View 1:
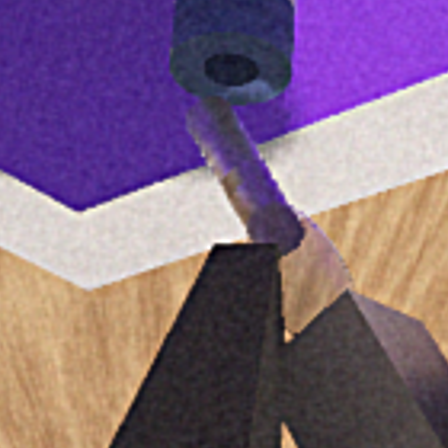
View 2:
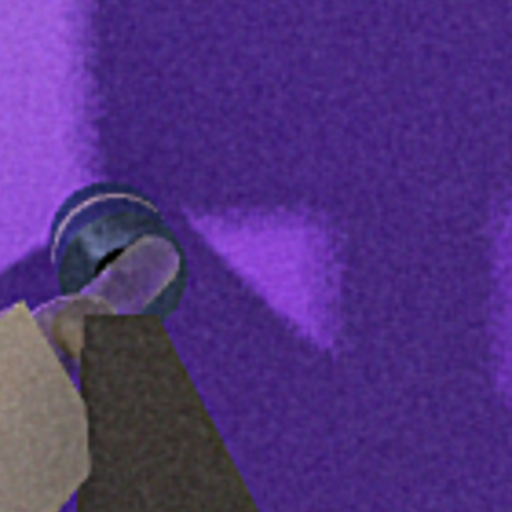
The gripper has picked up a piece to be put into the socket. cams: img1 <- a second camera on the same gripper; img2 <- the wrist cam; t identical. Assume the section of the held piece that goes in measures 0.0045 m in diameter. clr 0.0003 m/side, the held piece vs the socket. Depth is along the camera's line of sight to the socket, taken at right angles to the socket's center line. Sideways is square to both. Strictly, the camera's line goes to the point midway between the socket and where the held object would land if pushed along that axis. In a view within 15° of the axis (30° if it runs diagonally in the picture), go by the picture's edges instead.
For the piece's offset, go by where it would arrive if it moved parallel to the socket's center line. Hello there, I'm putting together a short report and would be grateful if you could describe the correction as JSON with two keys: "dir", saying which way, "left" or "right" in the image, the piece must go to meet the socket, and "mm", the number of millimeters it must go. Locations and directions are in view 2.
{"dir": "left", "mm": 3.0}
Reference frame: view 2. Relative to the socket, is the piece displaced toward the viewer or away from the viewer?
Toward the viewer
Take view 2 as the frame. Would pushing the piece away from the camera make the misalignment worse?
No
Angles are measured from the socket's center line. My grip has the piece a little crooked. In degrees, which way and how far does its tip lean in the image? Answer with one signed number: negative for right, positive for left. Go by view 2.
-28.0°
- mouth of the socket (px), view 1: (231, 70)
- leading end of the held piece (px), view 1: (207, 113)
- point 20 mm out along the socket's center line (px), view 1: (217, 263)
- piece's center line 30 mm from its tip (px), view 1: (352, 361)
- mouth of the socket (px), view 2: (123, 275)
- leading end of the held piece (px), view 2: (154, 259)
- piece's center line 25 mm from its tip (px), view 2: (31, 380)
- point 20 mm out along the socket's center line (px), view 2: (153, 344)
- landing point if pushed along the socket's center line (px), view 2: (150, 250)
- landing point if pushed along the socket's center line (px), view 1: (209, 84)
